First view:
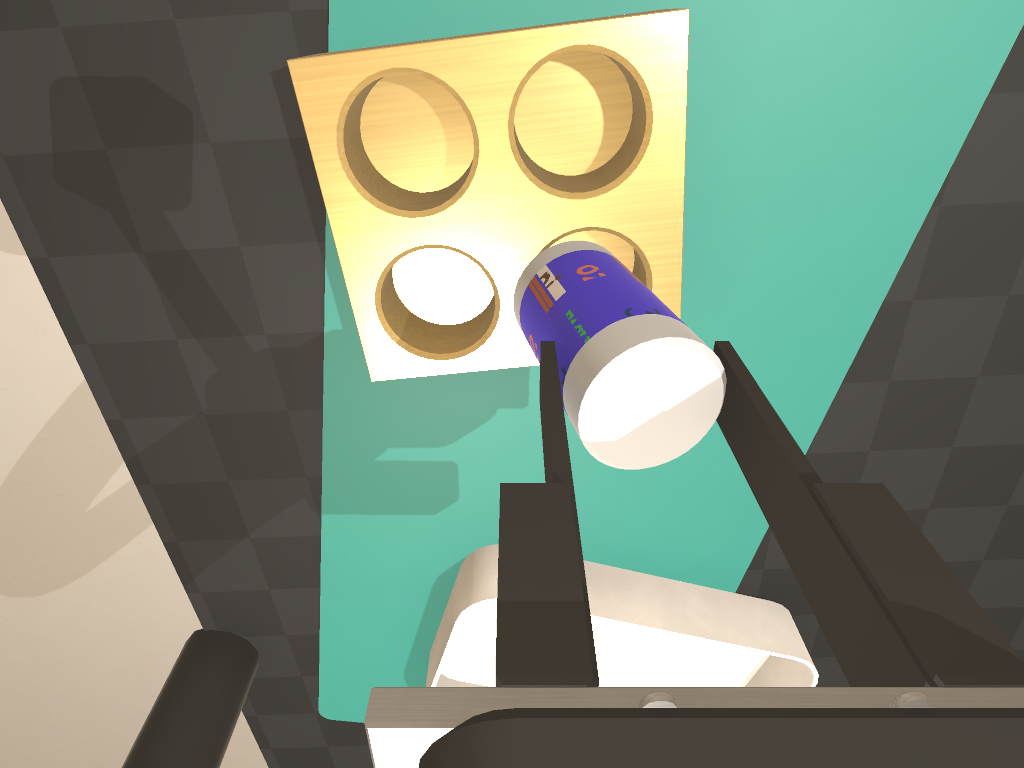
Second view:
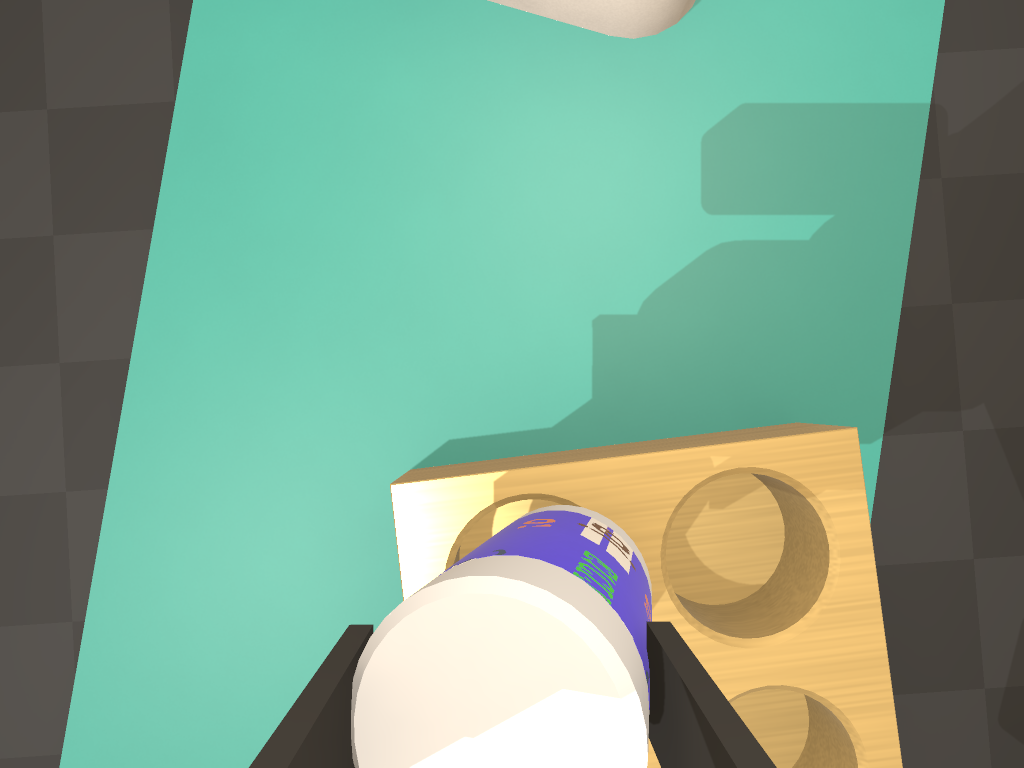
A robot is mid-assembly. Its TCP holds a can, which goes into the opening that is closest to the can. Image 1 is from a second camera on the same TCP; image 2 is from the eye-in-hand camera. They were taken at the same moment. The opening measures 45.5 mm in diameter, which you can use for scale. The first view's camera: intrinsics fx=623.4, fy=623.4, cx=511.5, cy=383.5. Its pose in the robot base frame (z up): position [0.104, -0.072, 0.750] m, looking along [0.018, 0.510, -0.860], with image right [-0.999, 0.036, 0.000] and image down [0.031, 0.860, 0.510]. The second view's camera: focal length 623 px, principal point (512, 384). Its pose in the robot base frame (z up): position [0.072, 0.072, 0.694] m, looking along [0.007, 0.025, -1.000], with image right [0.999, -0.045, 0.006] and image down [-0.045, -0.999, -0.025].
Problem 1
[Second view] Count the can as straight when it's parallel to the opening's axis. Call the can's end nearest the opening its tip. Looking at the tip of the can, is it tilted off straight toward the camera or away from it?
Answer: Away
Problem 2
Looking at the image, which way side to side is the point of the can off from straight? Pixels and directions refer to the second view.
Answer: Right
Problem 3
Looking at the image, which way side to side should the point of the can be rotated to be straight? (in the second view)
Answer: Left
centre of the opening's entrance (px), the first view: (588, 289)
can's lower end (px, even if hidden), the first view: (568, 294)
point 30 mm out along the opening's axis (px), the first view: (598, 322)
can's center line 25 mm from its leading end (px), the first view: (590, 323)
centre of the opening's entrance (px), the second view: (534, 584)
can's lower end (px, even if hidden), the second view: (566, 588)
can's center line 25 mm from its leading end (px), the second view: (550, 617)
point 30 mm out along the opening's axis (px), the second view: (539, 623)
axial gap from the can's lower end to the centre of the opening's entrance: 5 mm
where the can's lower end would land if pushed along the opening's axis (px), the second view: (564, 583)
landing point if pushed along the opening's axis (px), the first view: (567, 290)
